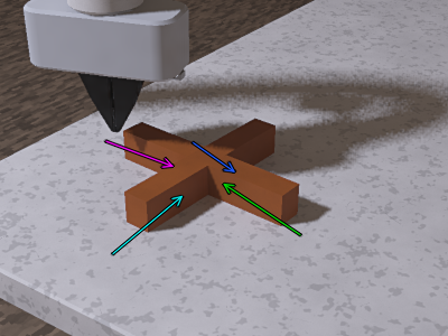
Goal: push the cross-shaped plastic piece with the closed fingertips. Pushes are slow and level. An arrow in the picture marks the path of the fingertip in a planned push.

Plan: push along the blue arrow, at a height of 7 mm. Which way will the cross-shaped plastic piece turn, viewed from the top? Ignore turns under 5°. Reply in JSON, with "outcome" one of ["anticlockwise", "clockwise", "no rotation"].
{"outcome": "clockwise"}
